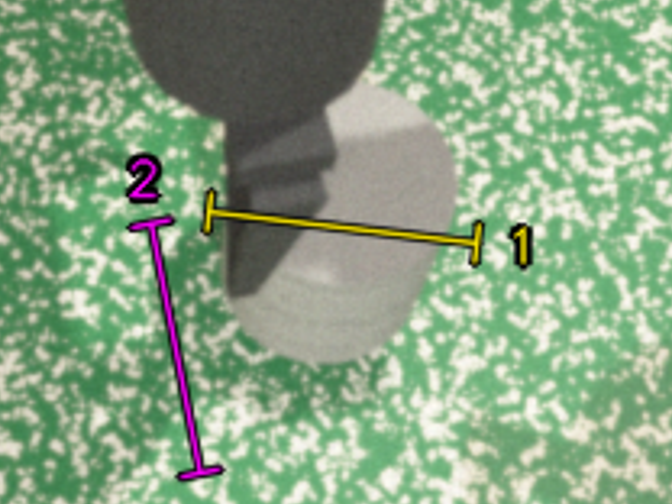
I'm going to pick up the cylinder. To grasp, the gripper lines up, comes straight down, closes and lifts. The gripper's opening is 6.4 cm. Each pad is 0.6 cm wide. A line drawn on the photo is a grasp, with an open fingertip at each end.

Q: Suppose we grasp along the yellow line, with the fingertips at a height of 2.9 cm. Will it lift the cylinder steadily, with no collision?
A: Yes
